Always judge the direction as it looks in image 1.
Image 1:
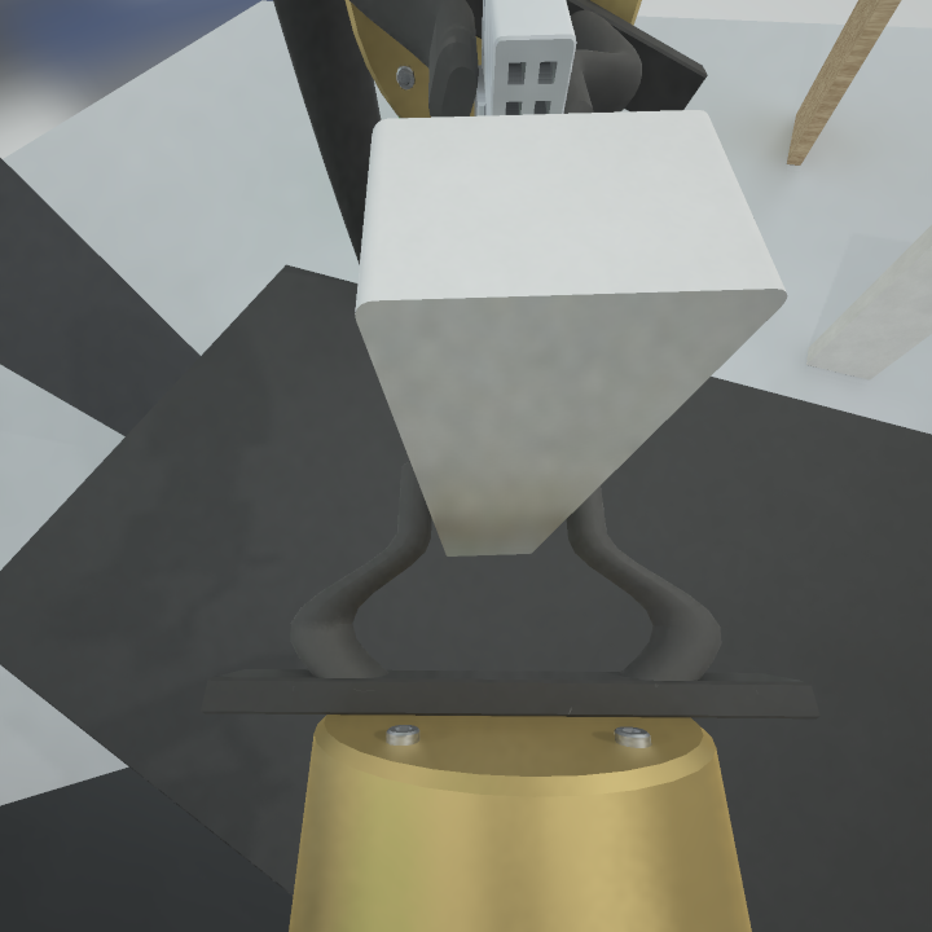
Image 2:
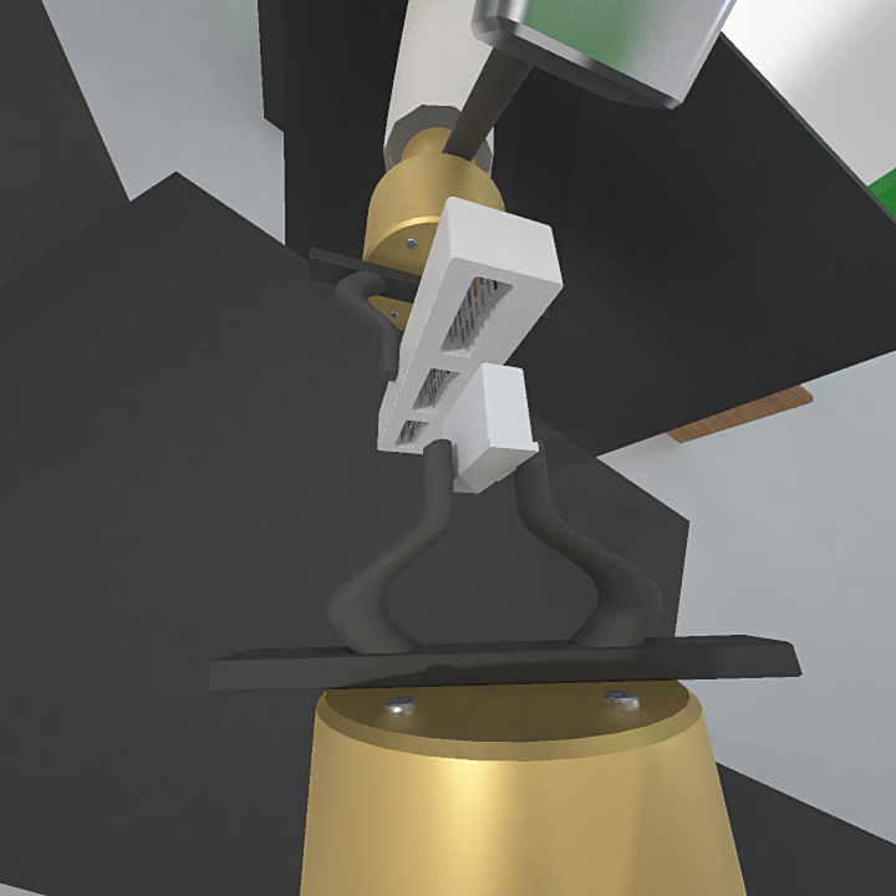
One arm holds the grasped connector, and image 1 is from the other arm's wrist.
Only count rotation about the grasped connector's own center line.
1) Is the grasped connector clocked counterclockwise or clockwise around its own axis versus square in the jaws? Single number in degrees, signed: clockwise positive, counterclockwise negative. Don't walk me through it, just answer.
-20
